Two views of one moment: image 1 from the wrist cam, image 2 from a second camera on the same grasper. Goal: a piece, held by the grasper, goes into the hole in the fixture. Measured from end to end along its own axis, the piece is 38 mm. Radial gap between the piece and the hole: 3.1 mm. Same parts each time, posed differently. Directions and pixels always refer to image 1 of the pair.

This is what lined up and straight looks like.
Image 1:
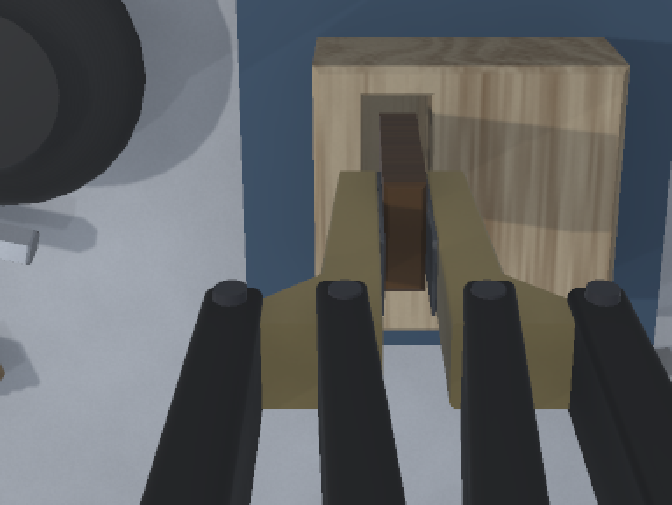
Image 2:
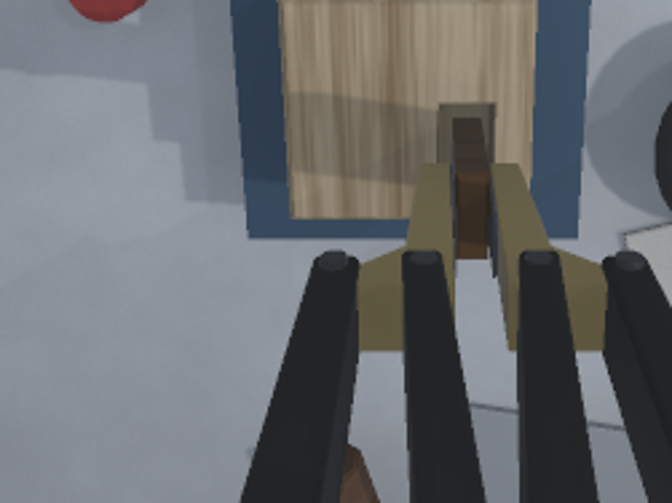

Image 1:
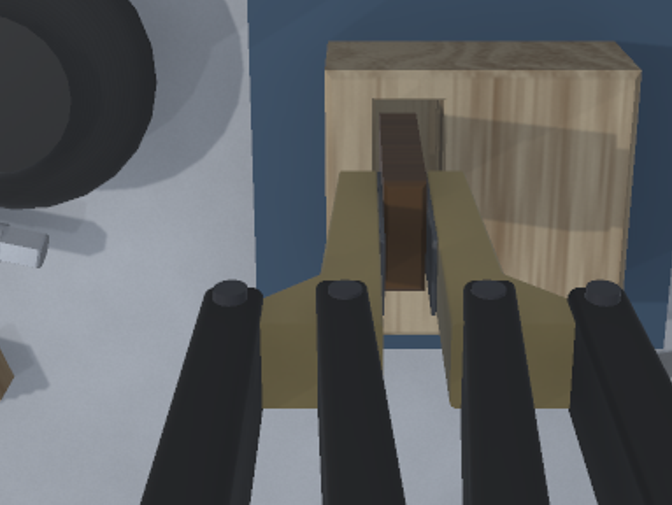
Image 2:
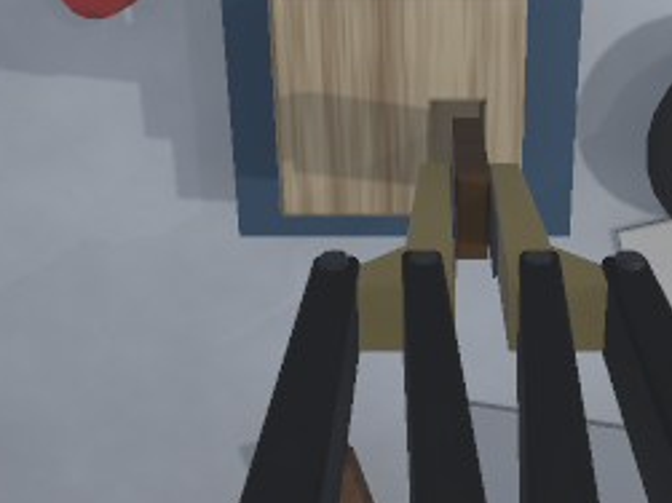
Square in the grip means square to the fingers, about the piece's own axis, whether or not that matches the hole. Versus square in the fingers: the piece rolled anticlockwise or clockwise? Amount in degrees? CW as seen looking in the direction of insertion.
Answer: 0 degrees
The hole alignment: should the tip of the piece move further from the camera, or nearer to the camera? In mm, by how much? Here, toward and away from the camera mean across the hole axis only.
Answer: further, 1 mm

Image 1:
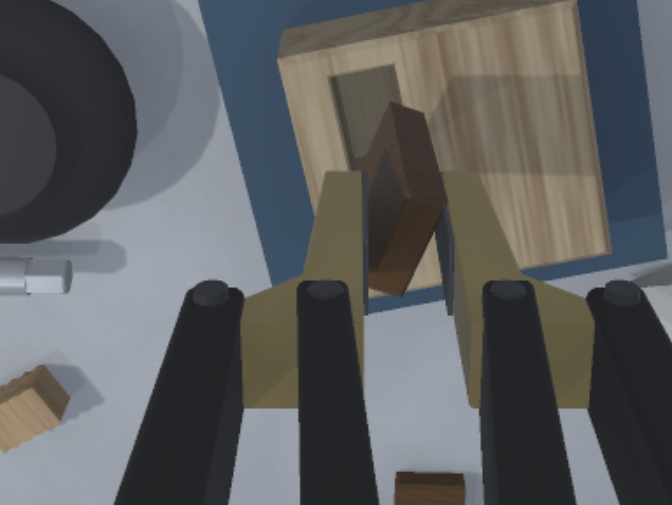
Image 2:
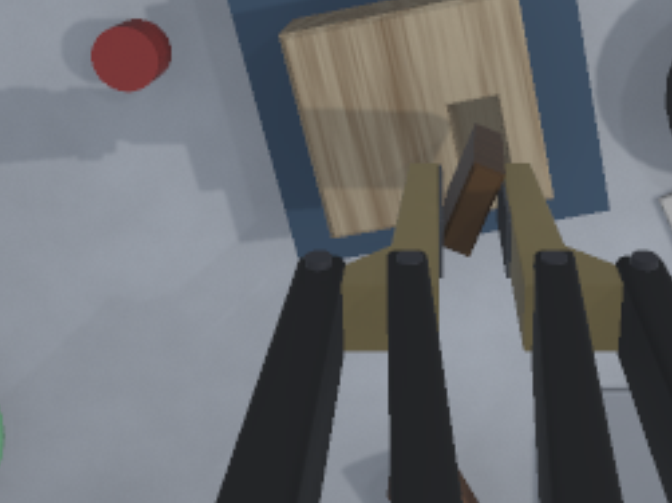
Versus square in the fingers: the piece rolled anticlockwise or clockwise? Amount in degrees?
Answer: clockwise, 22 degrees
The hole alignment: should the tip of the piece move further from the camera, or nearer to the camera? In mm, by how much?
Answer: 0 mm
